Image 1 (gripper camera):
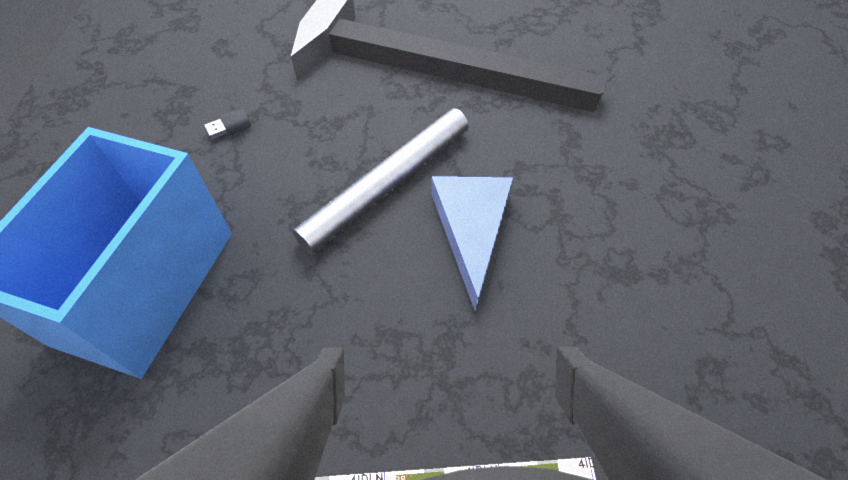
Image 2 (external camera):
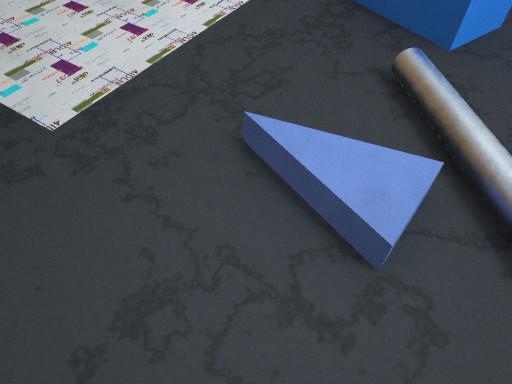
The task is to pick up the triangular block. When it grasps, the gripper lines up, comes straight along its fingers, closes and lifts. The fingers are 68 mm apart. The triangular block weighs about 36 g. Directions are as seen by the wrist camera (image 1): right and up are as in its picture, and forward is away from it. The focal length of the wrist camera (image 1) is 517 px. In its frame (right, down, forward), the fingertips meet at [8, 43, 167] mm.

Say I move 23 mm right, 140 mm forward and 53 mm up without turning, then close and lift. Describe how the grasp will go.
It slips out as the fingers close.

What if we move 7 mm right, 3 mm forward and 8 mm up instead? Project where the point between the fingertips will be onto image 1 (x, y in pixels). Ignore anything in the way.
[470, 346]

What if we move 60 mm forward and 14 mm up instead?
[443, 306]

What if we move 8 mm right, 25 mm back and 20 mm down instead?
[484, 469]

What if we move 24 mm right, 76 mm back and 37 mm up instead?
[610, 275]

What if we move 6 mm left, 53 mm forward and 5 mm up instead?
[428, 330]

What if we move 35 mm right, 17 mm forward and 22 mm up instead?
[547, 299]
